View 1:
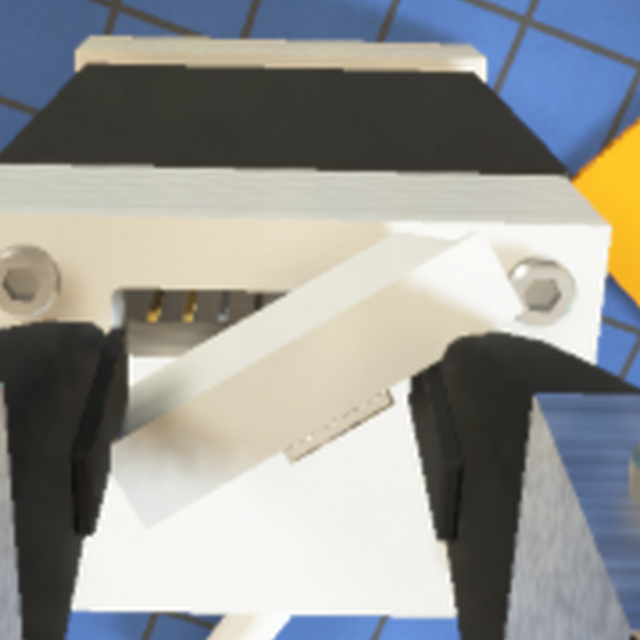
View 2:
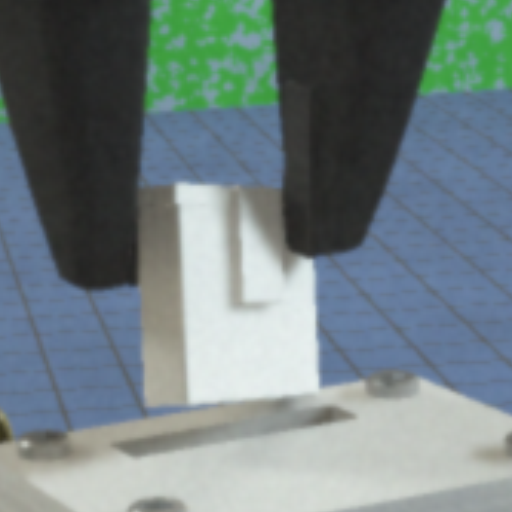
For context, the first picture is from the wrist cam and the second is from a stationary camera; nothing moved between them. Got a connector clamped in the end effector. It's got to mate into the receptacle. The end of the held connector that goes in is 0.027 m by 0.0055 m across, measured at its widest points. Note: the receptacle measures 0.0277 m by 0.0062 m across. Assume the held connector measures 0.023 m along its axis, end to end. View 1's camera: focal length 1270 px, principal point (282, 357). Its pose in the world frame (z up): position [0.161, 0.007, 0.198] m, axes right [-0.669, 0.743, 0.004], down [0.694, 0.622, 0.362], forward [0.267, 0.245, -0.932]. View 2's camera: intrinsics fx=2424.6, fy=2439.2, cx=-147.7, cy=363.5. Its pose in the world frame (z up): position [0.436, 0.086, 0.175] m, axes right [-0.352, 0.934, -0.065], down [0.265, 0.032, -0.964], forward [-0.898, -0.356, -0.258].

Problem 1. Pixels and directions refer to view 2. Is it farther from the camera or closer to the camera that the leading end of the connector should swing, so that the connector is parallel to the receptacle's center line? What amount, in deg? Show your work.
If it were straight, the connector would be seen about 74° from end-on
It's seen about 89° from end-on
Its rear end leans 89 - 74 = 15° farther from the camera, so its leading end points closer to the camera
Answer: 15° farther
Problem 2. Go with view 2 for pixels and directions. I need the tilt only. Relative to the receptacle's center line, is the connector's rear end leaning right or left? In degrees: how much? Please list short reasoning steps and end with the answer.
Leading end at (234, 400)
20 mm back along its center line: (226, 214)
If it were straight, that would be at (230, 218)
The difference has a component of 3.5 px left
At about 9.48 px/mm, that's 3.5 / 9.48 = 0.4 mm
Its rear end leans asin(0.4 / 20) = 1° that way, so its leading end points right
Answer: 1° left
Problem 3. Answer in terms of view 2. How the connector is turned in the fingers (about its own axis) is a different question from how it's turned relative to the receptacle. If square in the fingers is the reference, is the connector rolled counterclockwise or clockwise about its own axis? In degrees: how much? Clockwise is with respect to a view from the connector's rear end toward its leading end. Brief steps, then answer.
Across its leading end, its midline runs from (213, 401) to (256, 400)
Square in the fingers, that would run from (223, 400) to (246, 400)
So it's rolled about 31° counterclockwise
Answer: 31° counterclockwise
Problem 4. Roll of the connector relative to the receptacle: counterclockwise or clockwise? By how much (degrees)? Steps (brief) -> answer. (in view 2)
Across its leading end, its midline runs from (213, 401) to (256, 400)
Matched to the receptacle, that would run from (222, 400) to (247, 400)
So it's rolled about 30° counterclockwise
Answer: 30° counterclockwise
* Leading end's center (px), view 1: (275, 339)
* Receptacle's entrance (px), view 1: (275, 325)
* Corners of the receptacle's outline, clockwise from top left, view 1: (110, 287), (440, 294), (435, 362), (112, 356)
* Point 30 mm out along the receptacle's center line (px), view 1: (274, 487)
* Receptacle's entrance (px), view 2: (235, 430)
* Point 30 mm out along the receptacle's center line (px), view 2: (228, 155)
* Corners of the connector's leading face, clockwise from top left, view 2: (143, 406), (277, 396), (320, 395), (187, 405)
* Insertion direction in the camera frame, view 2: [0.07, 0.96, 0.26]
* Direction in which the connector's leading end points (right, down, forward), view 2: [0.04, 1.00, 0.00]
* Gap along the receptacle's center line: 3.3 mm
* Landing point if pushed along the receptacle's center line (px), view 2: (235, 430)
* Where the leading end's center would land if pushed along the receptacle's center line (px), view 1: (275, 325)
